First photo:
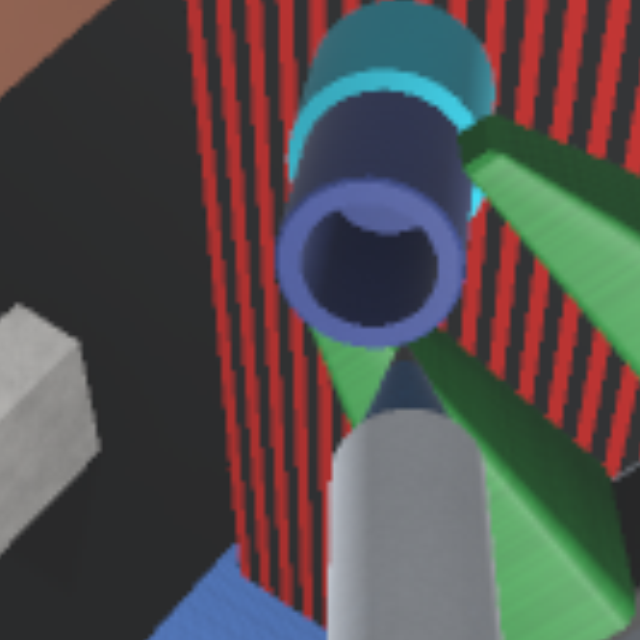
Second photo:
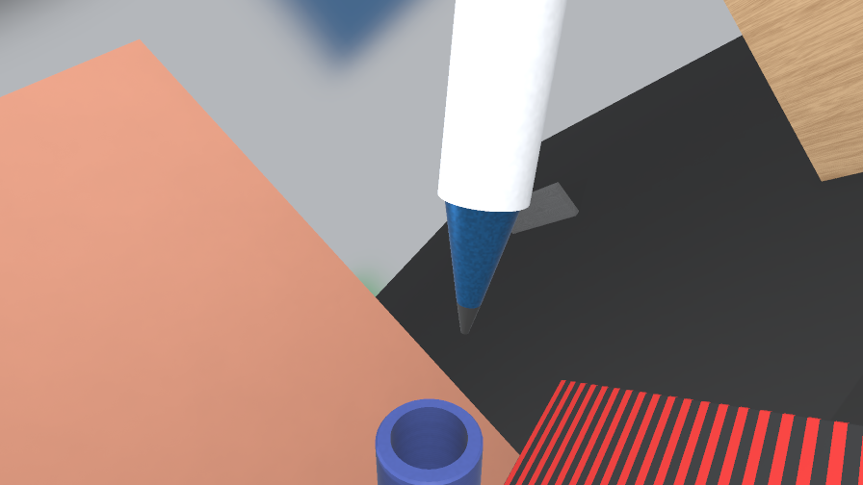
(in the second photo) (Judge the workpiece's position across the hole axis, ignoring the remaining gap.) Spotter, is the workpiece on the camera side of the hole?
Yes
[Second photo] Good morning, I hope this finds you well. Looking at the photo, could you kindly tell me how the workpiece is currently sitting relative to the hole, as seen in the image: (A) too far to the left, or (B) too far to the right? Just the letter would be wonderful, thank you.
B
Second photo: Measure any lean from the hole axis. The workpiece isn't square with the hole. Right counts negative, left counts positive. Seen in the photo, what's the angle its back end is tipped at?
-5°
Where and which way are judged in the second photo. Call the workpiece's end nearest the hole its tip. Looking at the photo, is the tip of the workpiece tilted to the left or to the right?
To the left.
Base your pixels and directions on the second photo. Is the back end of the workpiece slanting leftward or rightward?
It slants rightward.
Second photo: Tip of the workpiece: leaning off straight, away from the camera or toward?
Away
